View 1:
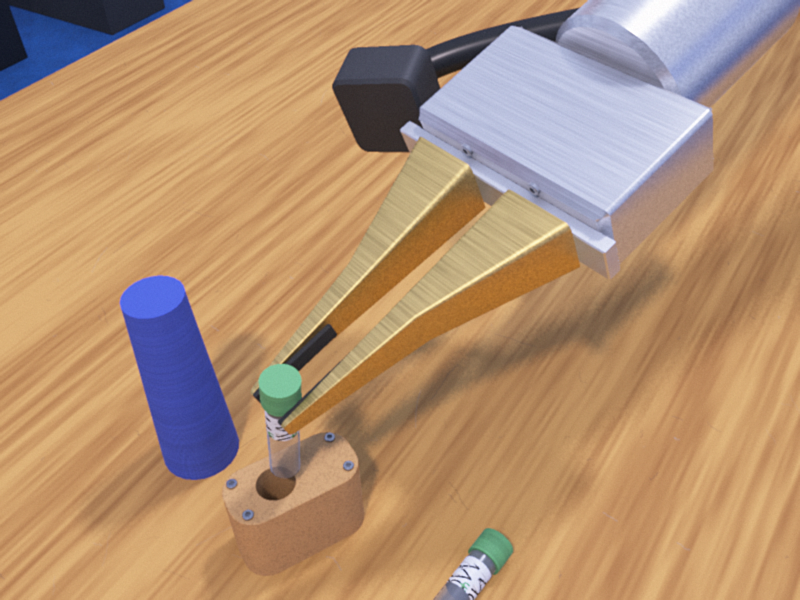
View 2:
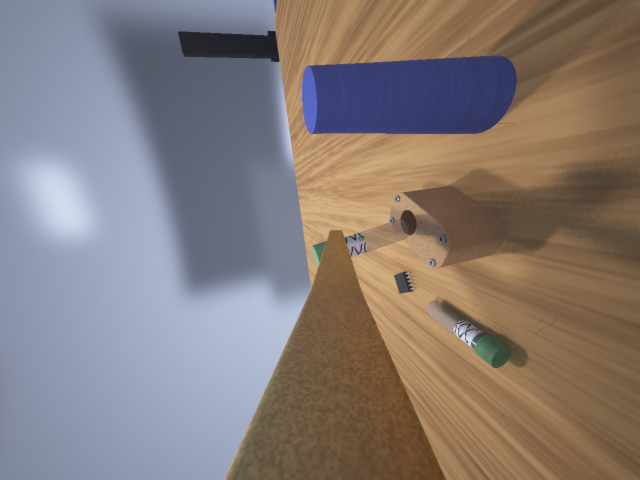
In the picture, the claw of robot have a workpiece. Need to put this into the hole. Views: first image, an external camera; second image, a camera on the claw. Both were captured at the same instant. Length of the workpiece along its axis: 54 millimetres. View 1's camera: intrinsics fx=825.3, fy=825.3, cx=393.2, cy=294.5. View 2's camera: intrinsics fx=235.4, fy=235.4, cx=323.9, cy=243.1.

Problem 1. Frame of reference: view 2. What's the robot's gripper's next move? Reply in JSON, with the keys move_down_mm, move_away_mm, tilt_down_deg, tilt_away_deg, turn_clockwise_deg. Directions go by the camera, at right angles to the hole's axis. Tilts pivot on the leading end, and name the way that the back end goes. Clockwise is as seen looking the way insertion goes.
{"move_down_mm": -3.1, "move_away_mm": 4.2, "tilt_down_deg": -8, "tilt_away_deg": -3, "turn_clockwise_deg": 0}
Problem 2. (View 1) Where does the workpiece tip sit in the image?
[285, 466]
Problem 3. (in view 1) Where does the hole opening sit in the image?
[275, 483]
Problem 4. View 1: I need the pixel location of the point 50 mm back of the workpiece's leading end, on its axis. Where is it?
[280, 387]
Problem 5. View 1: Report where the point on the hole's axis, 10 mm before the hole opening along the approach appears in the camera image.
[272, 467]
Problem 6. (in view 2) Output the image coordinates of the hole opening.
[408, 222]
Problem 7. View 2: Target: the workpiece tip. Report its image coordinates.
[403, 228]
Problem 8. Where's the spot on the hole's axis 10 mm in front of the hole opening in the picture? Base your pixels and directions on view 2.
[393, 225]
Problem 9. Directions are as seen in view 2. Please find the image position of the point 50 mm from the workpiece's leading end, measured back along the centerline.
[322, 255]
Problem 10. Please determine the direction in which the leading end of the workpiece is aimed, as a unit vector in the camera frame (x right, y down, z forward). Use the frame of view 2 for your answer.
[0.93, -0.30, 0.20]
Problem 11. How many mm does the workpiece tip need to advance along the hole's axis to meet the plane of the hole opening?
6.9 mm
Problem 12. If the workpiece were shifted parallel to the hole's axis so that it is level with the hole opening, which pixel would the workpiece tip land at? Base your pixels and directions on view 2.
[413, 226]
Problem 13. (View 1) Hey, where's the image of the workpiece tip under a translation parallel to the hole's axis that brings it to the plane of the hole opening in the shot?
[287, 476]
